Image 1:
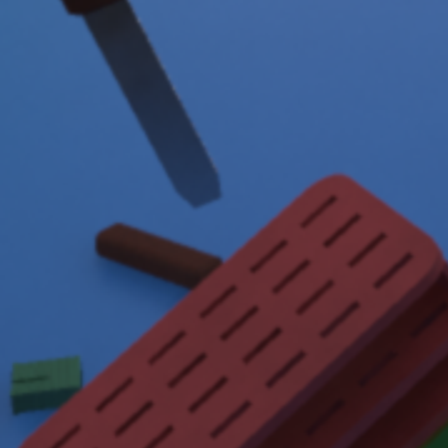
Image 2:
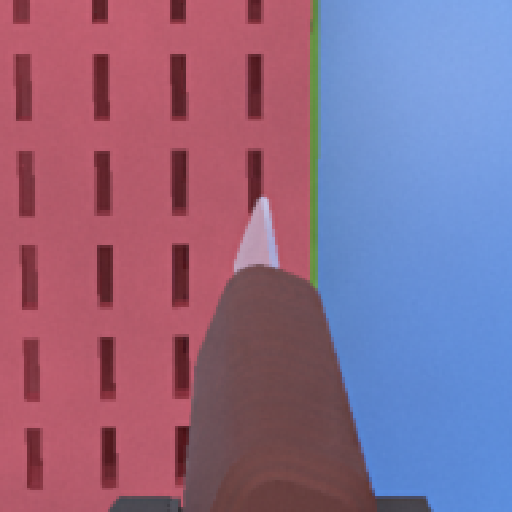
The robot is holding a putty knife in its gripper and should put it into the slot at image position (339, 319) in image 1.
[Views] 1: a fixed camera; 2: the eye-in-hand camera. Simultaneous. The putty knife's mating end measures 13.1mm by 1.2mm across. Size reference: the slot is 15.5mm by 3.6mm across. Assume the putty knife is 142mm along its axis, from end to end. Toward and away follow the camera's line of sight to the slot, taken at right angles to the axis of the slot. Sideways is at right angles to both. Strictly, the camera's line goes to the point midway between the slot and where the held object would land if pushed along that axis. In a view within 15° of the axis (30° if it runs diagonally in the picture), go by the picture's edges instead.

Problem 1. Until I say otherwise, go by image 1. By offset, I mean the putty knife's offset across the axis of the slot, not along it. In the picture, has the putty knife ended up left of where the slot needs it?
Yes

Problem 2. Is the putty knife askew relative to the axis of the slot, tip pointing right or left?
Left

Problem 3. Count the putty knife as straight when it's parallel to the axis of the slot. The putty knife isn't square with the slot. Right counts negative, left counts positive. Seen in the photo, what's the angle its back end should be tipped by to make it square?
8.8°

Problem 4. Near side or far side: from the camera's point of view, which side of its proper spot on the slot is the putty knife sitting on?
Near side

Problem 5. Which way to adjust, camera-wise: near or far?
Far.

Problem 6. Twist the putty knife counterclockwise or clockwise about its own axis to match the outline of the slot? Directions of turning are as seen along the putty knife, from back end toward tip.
Counterclockwise
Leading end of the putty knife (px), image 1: (208, 202)
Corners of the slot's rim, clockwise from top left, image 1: (318, 334), (355, 300), (361, 304), (323, 339)
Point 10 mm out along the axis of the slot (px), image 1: (323, 298)
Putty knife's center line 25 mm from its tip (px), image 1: (173, 137)
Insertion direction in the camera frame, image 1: [0.49, 0.71, 0.50]
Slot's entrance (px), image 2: (254, 87)
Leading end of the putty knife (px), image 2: (250, 223)
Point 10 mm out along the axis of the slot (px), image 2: (253, 98)
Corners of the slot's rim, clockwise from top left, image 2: (246, 54), (262, 54), (262, 120), (247, 120)
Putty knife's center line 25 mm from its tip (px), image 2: (252, 253)
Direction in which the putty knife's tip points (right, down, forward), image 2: [-0.14, -0.01, 0.99]
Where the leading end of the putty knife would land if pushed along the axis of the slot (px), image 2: (263, 127)
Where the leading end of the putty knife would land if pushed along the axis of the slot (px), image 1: (319, 342)

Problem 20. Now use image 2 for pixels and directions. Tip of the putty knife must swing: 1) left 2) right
2

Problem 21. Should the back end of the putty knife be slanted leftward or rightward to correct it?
It should be slanted leftward.
